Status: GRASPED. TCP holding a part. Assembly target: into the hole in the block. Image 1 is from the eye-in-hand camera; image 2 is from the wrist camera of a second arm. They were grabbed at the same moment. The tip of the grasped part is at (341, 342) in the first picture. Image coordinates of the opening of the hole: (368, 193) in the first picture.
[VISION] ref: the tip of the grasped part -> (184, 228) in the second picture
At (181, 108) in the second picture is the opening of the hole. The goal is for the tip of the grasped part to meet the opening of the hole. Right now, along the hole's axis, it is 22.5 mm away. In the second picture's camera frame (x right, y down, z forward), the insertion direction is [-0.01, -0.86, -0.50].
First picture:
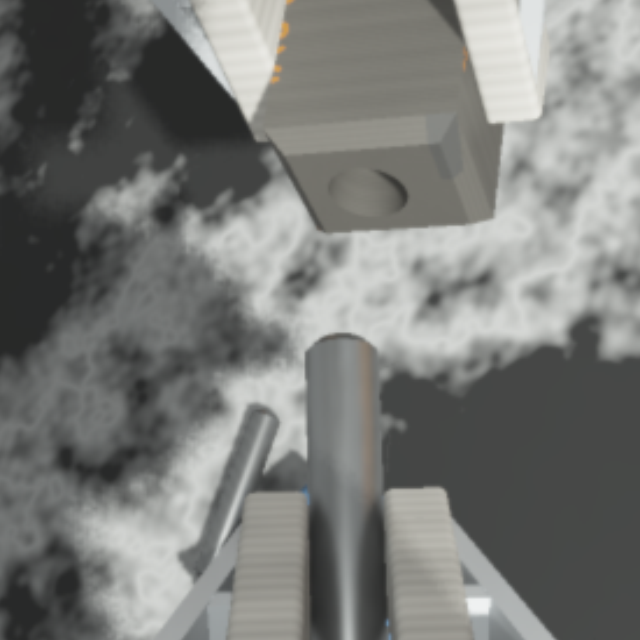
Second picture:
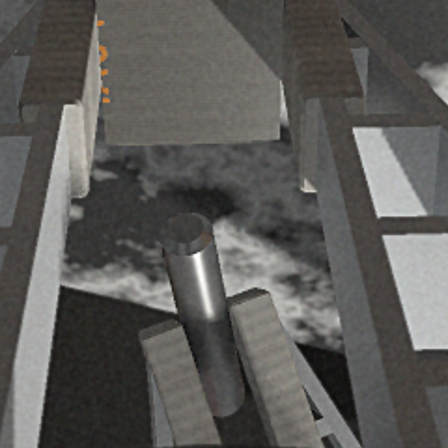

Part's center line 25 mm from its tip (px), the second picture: (205, 320)
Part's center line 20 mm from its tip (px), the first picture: (345, 502)
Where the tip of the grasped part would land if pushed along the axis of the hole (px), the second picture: (181, 114)
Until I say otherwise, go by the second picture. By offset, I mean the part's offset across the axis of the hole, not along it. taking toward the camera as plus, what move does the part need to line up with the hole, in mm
-1.5 mm
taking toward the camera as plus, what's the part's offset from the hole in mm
+1.5 mm
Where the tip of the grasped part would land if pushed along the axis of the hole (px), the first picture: (365, 186)
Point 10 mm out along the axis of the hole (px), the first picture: (357, 260)
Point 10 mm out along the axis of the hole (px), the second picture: (182, 160)
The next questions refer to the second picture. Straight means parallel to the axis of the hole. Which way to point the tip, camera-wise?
Away from the camera.
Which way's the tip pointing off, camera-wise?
Toward the camera.
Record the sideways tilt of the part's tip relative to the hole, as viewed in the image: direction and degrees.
Left, 7°
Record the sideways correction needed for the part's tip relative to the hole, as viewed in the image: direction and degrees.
Right, 7°
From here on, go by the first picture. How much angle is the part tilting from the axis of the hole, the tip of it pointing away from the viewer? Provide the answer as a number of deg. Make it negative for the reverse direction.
-5
